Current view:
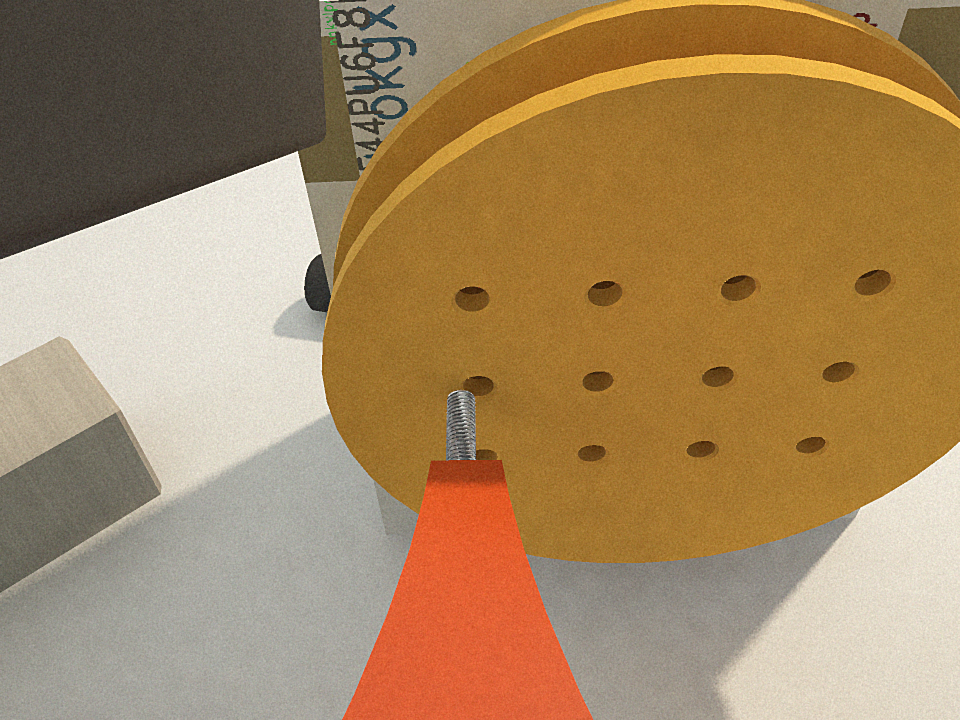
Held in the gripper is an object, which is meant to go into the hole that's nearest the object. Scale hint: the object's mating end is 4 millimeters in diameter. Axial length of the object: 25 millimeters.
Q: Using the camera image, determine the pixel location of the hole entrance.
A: (478, 388)
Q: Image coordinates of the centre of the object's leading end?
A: (461, 398)
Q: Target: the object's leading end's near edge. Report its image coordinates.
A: (460, 388)
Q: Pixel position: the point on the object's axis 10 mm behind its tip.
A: (461, 456)
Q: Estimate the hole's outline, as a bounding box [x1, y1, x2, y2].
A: [462, 378, 493, 398]
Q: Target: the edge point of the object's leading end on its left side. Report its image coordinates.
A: (446, 398)
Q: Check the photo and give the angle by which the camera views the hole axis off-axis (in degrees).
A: 49
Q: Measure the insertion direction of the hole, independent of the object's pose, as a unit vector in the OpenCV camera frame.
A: [-0.02, -0.74, 0.67]
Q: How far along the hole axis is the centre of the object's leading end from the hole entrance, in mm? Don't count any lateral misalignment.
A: 1.6 mm
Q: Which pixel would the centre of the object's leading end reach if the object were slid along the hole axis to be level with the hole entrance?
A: (461, 389)
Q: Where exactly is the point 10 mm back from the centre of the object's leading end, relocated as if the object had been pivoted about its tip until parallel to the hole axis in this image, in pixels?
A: (461, 456)
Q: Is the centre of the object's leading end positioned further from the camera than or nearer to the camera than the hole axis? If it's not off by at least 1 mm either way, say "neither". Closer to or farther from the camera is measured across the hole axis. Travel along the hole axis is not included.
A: neither
